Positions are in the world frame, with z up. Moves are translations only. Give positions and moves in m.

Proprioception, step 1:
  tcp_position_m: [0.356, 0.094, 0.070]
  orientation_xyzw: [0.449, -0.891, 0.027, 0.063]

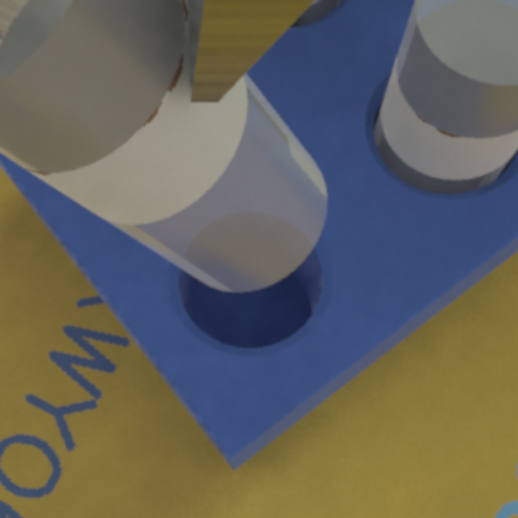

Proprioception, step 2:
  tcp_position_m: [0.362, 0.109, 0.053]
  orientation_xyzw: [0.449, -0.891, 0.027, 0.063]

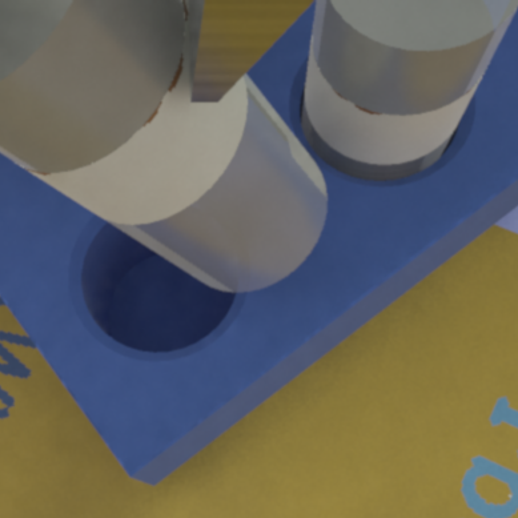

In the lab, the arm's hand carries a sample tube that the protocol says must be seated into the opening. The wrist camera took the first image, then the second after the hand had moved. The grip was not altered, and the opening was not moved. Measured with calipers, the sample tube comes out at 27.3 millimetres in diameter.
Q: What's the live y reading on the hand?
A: 0.109 m
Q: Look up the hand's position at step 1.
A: [0.356, 0.094, 0.070]
